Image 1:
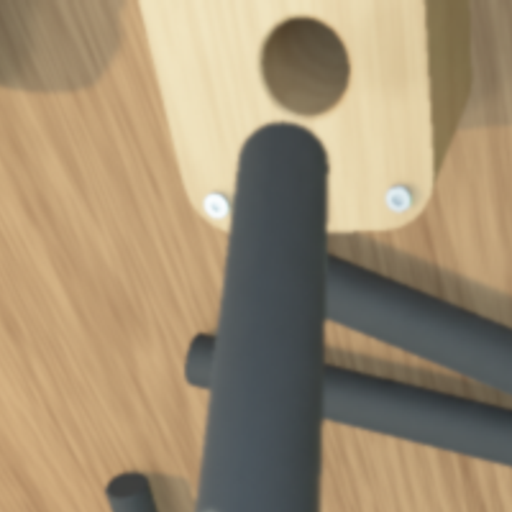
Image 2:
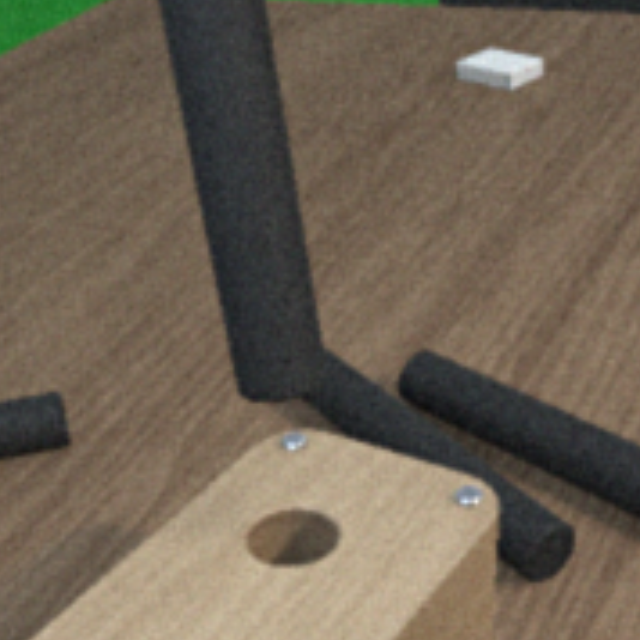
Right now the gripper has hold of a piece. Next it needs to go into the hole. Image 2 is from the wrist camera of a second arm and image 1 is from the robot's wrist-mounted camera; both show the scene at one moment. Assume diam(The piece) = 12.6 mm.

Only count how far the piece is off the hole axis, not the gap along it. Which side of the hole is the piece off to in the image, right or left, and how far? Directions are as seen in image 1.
Right, 3.1 mm

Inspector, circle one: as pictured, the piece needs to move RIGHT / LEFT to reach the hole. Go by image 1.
Left

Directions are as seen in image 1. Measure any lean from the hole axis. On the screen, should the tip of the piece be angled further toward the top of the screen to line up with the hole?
No

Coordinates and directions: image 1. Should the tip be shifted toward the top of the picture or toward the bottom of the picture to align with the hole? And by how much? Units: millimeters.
Up, 3.9 mm

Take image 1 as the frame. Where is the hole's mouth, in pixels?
(304, 69)

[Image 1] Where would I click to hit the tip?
(283, 163)

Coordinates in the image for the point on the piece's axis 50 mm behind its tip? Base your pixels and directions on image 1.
(264, 427)

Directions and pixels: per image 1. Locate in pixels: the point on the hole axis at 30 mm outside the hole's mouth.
(241, 159)

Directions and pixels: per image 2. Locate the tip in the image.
(283, 389)

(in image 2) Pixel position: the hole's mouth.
(292, 534)

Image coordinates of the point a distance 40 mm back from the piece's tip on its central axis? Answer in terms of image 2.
(225, 75)

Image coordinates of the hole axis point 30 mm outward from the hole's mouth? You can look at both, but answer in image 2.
(274, 351)

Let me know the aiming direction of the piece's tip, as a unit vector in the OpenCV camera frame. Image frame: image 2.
[0.18, 0.88, 0.43]

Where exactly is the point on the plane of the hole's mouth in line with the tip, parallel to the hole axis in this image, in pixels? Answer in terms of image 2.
(295, 514)

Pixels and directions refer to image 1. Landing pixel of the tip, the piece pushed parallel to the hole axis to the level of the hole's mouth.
(323, 99)
